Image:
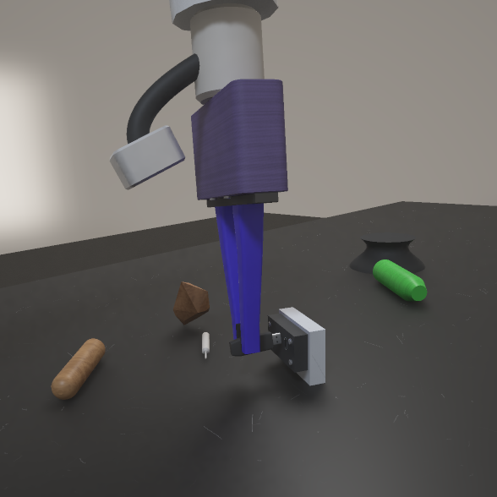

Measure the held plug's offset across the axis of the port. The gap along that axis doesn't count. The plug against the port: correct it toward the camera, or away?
toward the camera

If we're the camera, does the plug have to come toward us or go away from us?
toward us

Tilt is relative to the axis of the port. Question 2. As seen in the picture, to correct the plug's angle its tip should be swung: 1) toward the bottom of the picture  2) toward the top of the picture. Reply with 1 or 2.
1

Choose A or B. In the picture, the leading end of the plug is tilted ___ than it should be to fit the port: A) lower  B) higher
B

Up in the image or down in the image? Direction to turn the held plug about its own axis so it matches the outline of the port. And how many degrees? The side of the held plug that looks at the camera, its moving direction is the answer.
Hard to tell from this view: somewhere between 17.0° up and 24.0° down. I'd look again from closer, or from another side.

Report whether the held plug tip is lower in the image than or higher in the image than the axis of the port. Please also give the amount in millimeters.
4.5 mm higher

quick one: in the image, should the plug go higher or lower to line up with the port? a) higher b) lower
b
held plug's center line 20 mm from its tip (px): (254, 343)
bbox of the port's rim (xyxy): [284, 337, 286, 349]
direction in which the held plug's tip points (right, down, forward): [0.95, -0.18, 0.26]
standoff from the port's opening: 1.3 mm
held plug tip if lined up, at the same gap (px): (284, 343)
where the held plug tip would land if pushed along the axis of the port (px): (282, 337)
